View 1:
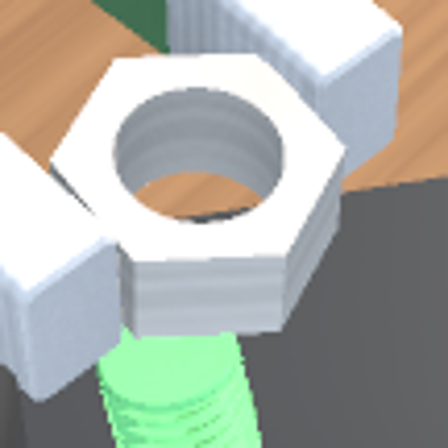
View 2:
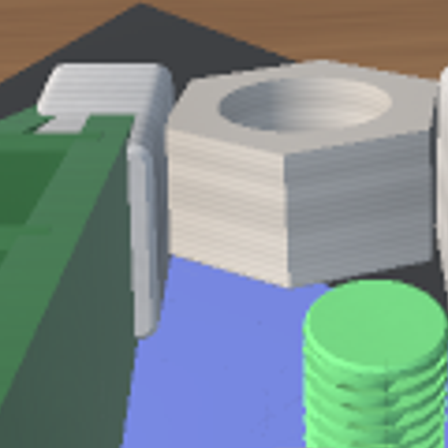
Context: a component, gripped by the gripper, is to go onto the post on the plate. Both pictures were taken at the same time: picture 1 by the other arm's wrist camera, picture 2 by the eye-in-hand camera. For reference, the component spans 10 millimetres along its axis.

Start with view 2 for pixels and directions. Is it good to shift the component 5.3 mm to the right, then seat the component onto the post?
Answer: Not yet. Tilt the component's tail end 13° toward the viewer, pivoting on its bottom. Then make that move, and slide it straight on.
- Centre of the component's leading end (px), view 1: [197, 236]
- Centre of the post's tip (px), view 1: [166, 353]
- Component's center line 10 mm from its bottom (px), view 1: [199, 155]
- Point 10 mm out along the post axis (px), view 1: [144, 265]
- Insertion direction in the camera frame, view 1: [0.09, 0.61, 0.79]
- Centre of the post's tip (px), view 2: [377, 321]
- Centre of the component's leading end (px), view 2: [309, 230]
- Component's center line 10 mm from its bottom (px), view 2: [304, 105]
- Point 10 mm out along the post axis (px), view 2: [379, 219]
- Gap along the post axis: 9.0 mm
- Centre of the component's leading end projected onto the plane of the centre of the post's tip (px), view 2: [309, 322]
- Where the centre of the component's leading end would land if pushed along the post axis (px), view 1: [215, 316]
